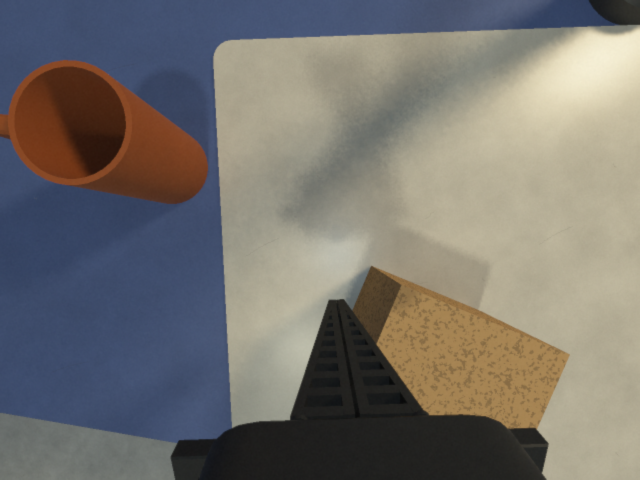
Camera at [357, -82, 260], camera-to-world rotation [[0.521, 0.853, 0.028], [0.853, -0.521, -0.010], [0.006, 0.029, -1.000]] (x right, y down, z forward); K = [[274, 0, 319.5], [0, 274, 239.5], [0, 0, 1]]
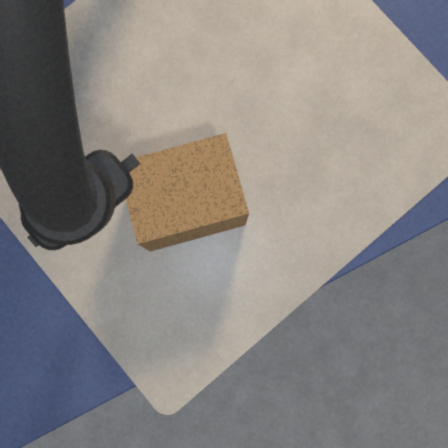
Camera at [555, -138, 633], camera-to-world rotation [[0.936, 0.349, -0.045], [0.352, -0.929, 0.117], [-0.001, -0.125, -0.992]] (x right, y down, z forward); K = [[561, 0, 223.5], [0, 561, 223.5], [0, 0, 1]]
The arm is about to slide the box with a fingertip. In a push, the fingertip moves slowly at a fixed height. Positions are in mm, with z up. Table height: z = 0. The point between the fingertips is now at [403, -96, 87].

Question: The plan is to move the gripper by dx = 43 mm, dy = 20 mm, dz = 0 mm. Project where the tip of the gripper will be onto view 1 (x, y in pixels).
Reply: [398, 345]

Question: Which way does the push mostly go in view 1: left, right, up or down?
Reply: right

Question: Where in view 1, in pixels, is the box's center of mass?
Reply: [427, 348]

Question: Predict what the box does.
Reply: It slides along with almost no turn.

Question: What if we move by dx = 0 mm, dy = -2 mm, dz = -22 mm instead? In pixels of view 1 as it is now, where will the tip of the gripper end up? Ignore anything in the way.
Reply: [332, 297]

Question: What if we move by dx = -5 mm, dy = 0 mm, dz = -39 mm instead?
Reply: [329, 285]

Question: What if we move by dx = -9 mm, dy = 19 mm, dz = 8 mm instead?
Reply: [357, 279]

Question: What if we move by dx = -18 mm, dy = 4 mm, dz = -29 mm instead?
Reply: [325, 271]
